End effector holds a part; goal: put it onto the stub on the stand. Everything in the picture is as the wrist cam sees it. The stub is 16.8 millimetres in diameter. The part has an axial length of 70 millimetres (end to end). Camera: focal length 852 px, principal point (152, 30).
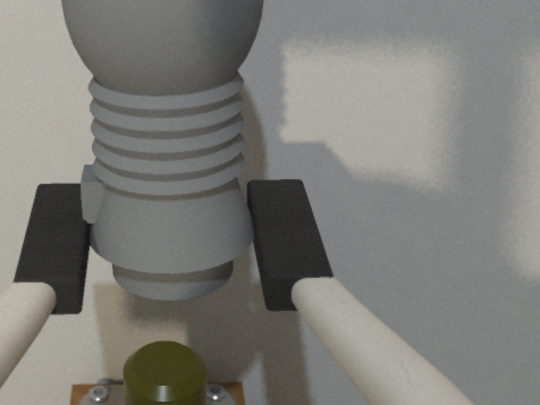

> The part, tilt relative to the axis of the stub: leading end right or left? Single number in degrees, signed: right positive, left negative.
1.1

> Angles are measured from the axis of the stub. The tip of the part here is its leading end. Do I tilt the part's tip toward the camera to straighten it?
No.

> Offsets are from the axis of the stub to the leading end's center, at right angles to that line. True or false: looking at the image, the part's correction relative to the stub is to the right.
False

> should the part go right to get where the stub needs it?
no
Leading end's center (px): (172, 268)
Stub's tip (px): (164, 362)
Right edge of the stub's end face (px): (196, 362)
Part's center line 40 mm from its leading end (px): (165, 67)
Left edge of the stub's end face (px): (132, 362)
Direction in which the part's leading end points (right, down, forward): [0.04, 0.97, 0.25]
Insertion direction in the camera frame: [0.02, 0.94, 0.33]
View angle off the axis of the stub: 49.1 degrees
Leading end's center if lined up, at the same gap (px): (162, 267)
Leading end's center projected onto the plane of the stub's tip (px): (174, 362)
